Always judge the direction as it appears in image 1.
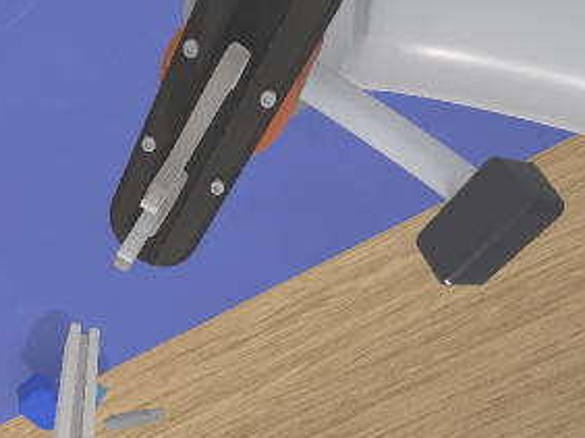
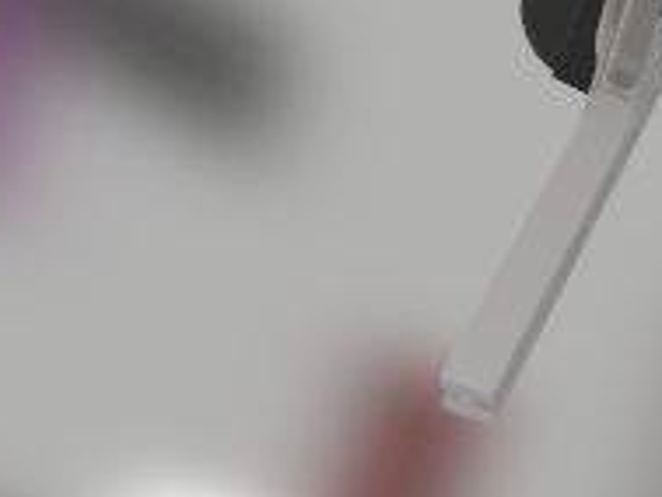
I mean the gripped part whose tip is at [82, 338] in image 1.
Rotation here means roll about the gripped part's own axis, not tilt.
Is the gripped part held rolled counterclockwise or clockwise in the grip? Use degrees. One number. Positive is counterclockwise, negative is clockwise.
-17
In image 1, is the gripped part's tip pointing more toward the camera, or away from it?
Away
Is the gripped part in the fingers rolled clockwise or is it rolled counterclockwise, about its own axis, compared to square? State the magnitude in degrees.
Clockwise, 17°
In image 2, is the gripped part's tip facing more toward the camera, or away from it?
Toward
